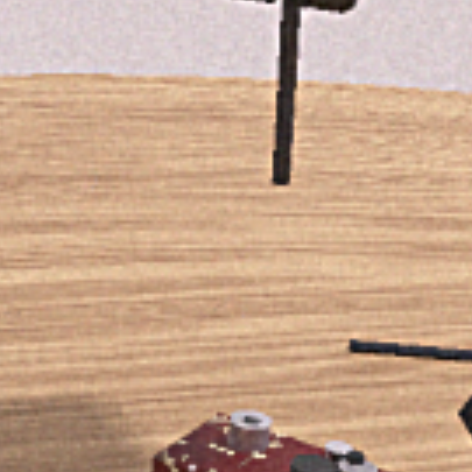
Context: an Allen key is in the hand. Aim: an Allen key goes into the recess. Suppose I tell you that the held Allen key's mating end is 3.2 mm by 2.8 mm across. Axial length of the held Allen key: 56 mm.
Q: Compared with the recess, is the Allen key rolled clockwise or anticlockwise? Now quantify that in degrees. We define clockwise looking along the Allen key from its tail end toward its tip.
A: Unclear from this view: probably between 34° clockwise and 49° anticlockwise. A closer look or another angle would help.
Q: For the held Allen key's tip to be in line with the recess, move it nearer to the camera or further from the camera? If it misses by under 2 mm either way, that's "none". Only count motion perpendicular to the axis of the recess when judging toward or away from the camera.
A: none
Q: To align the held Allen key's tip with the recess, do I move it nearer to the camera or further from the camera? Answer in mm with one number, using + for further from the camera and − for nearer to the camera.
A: -1
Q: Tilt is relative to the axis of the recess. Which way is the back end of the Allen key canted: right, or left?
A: It's canted left.
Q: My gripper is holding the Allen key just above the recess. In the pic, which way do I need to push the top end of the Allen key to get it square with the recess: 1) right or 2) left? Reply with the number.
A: 1
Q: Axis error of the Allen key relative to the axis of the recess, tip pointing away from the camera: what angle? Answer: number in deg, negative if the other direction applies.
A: 4
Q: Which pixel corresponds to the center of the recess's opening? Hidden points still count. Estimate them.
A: [251, 419]
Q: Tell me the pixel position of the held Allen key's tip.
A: [280, 183]
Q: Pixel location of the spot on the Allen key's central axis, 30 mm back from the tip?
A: [291, 4]
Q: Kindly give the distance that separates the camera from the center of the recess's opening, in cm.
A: 20.2 cm
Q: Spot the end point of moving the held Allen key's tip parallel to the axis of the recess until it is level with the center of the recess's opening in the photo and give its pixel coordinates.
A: [253, 417]
